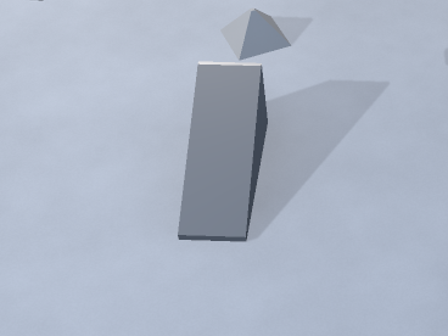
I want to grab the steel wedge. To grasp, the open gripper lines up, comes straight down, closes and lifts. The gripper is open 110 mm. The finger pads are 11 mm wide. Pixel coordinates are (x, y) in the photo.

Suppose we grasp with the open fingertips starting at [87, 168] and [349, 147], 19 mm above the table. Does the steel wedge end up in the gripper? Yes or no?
No
